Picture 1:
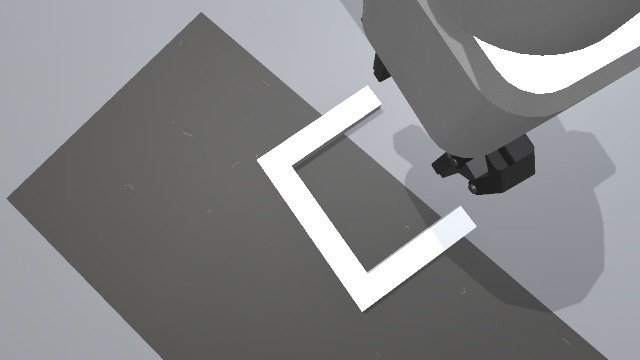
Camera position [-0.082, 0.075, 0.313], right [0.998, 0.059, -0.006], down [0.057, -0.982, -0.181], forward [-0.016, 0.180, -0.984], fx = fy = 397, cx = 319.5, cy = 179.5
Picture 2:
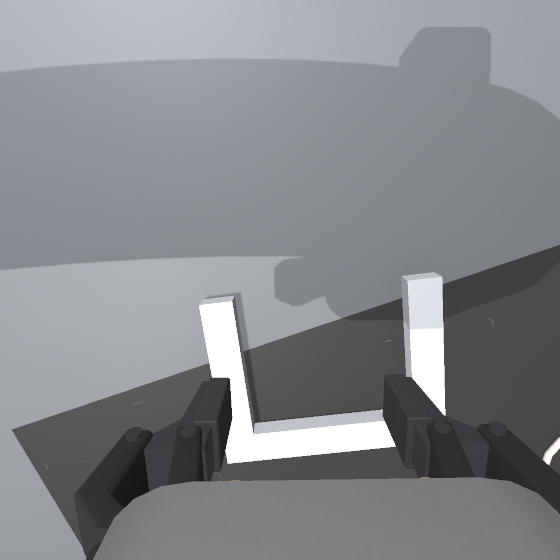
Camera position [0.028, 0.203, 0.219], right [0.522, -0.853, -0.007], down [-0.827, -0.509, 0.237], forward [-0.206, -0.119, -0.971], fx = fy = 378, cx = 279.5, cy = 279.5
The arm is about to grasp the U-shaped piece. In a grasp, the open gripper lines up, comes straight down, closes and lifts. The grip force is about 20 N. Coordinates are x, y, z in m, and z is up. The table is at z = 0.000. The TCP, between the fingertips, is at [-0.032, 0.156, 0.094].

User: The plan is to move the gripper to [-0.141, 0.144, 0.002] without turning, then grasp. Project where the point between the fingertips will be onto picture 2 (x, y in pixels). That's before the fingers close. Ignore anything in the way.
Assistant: [225, 456]

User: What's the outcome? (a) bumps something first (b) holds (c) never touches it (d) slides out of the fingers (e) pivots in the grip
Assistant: a

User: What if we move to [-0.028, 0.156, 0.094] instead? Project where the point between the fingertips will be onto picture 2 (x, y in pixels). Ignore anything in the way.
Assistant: [313, 388]

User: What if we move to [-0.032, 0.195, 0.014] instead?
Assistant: [239, 288]

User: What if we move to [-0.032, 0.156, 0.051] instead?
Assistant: [301, 349]

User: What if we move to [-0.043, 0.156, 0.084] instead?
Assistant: [290, 404]
